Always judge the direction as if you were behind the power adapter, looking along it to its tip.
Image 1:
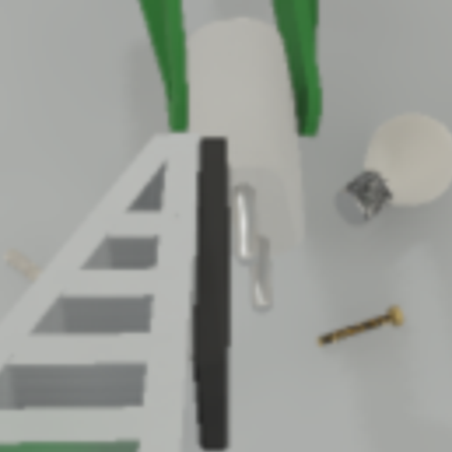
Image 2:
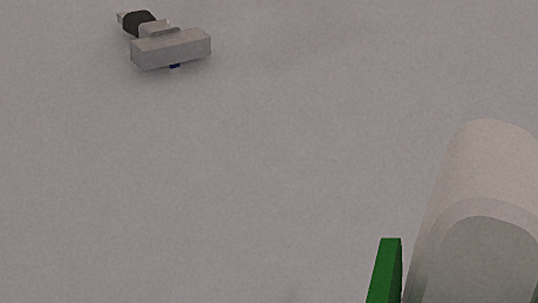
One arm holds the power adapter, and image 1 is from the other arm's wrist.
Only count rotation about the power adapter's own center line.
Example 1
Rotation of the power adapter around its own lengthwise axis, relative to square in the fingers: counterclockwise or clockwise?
Clockwise

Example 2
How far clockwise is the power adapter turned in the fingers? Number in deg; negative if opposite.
18
